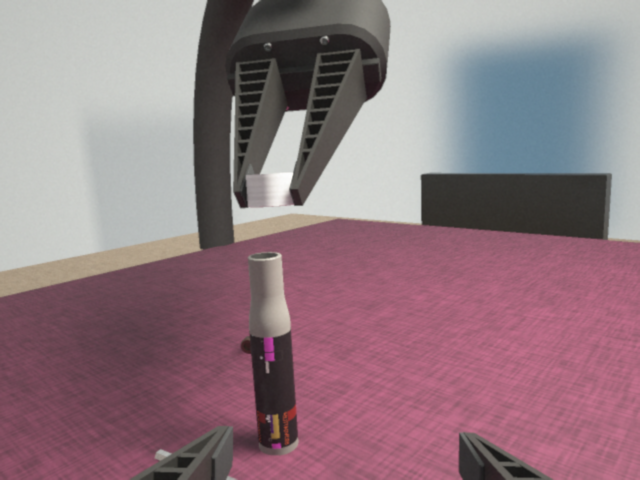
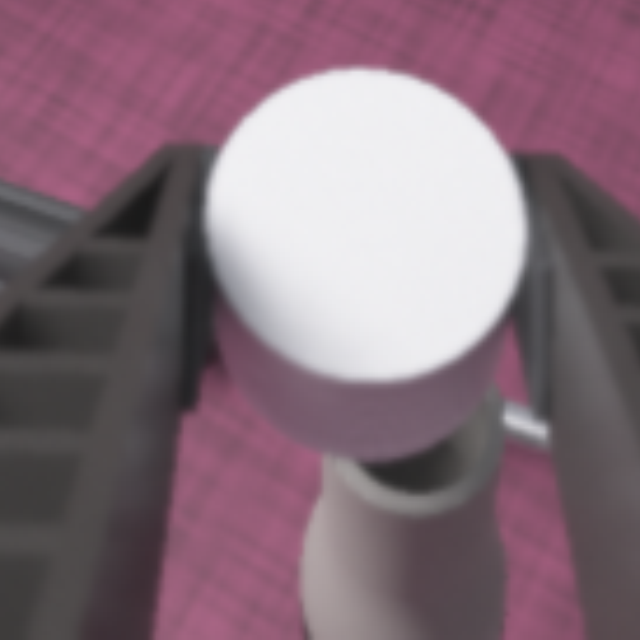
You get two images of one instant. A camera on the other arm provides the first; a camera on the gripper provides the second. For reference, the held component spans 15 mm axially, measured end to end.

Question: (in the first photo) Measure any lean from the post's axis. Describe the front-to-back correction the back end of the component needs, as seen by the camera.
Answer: Leaning toward the camera
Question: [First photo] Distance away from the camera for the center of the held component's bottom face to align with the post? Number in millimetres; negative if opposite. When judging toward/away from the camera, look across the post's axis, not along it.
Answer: -0.9
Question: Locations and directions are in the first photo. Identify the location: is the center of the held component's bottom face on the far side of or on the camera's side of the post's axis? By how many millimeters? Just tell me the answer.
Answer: Far side, 0.9 mm
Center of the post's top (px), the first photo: (264, 255)
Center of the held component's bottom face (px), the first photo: (272, 205)
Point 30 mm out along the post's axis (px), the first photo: (259, 194)
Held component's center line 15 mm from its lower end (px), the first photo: (270, 174)
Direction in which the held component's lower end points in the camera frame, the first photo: [0.05, 0.99, 0.13]
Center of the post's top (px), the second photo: (413, 413)
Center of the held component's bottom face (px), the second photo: (360, 304)
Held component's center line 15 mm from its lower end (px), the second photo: (364, 214)
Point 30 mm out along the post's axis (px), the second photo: (423, 234)
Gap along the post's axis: 24.2 mm
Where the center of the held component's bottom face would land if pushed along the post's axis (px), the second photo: (358, 444)
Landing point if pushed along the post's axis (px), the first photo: (275, 254)
